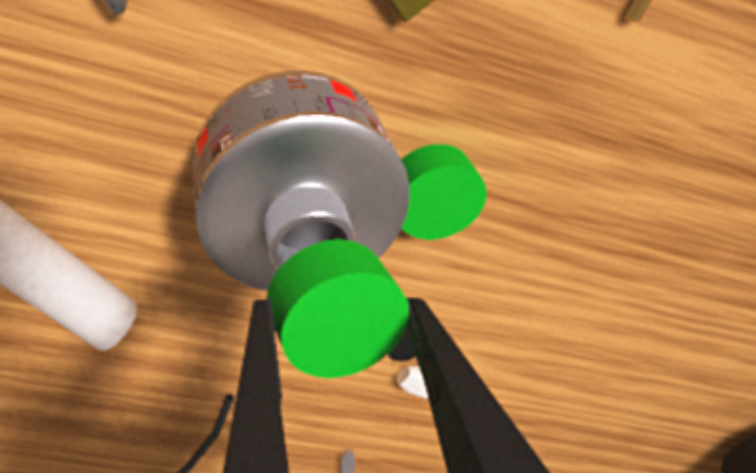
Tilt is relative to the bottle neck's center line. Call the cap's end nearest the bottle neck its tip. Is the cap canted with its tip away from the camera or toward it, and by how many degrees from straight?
Tip away from the camera, 4°
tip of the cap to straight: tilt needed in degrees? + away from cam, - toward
-4°
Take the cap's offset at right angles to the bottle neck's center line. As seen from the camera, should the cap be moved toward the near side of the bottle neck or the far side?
far
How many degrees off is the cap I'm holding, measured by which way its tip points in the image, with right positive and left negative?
-8°
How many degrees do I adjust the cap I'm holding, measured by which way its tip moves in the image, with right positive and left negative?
8°
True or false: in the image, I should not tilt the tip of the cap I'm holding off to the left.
True
